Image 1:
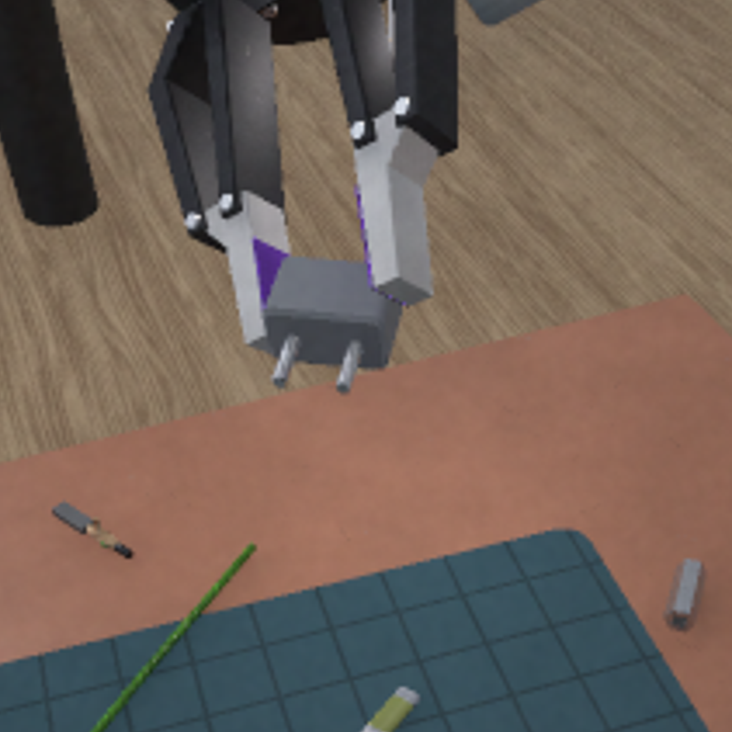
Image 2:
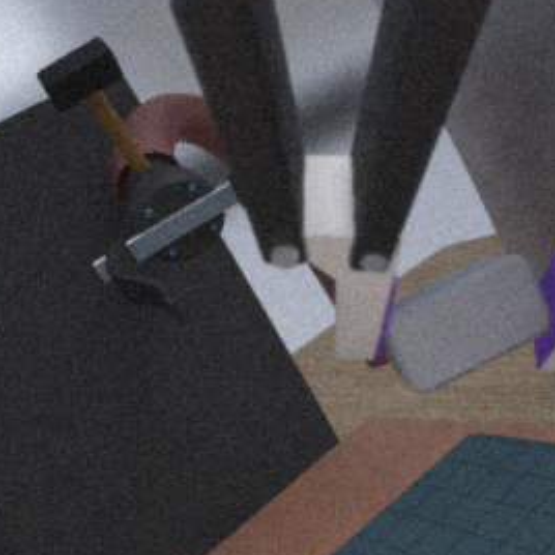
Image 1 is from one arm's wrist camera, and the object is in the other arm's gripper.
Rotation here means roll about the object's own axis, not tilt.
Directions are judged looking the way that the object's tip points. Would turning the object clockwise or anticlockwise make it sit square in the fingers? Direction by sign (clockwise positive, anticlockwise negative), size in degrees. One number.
+30
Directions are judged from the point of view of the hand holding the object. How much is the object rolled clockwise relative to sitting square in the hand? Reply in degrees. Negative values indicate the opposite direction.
-30
